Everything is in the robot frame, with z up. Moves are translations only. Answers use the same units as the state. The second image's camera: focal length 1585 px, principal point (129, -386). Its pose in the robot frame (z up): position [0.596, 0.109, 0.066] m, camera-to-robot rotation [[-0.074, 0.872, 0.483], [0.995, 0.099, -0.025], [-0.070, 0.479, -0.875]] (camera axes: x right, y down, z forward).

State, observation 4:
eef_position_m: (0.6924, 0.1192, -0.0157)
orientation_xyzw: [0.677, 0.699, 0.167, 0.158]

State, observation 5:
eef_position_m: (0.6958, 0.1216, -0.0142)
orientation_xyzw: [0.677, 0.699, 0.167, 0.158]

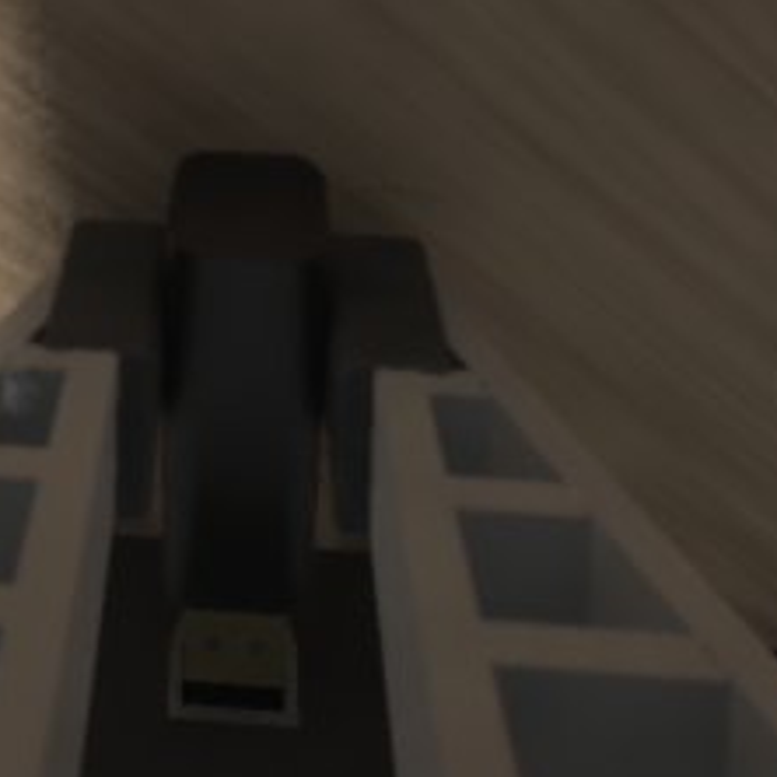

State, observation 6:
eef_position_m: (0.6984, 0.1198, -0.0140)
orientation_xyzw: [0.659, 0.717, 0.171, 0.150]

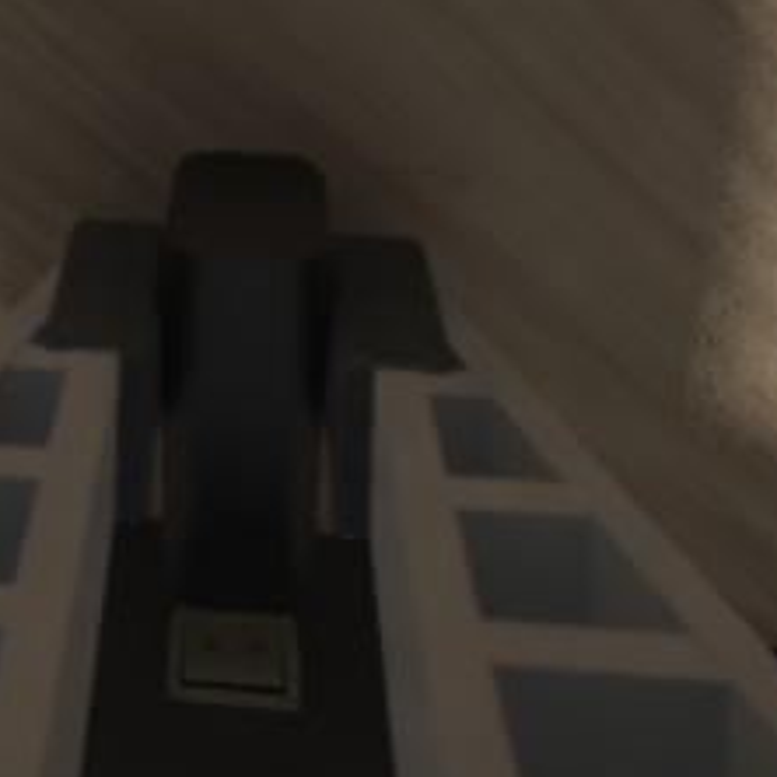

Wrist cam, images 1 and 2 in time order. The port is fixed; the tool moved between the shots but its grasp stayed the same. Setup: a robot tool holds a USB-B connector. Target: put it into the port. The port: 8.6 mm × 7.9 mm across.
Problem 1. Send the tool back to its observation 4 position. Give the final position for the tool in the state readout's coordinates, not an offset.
(0.6924, 0.1192, -0.0157)
